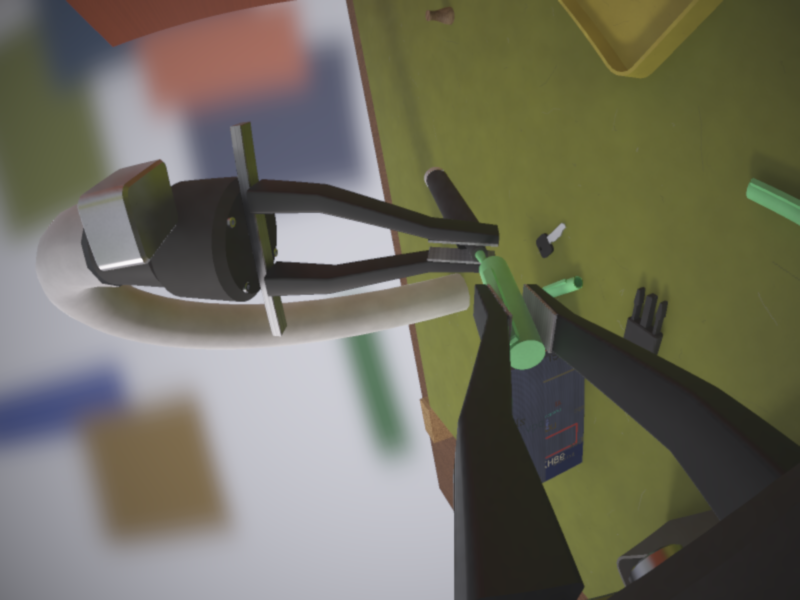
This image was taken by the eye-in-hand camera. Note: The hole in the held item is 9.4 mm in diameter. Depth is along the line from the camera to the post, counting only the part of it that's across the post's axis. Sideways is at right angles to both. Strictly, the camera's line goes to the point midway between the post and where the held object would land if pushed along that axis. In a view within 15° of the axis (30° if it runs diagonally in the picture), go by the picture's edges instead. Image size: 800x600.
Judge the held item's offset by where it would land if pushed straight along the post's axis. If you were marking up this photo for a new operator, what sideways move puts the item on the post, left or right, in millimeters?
Left, 2.1 mm
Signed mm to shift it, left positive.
2.1 mm
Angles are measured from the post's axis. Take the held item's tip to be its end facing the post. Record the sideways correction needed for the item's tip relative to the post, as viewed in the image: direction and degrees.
Left, 4°
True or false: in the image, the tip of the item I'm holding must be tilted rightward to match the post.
False
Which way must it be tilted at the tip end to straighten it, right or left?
left
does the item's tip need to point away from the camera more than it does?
no
